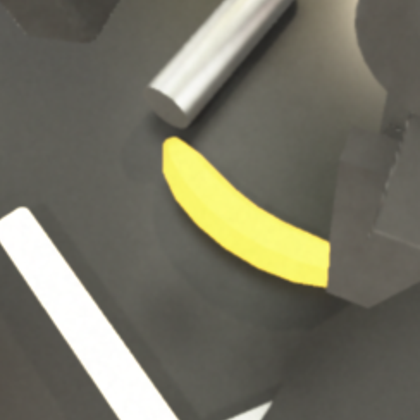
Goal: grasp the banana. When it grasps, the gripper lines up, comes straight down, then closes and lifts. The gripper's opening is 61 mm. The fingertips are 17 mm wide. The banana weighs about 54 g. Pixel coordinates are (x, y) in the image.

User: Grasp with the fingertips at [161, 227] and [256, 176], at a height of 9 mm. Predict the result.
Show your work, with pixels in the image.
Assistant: Way in: clear.
The fingers overlap it by 16 mm from their tips.
Width at the pads: 31 mm
Once gripped, the pads press on it head-on.
Weight: about 54 g
Center of mass: [246, 221], 21 mm horizontally from the middle of where it's gripped
The pads can hold that.
Answer: It's held firmly, and lifts cleanly.
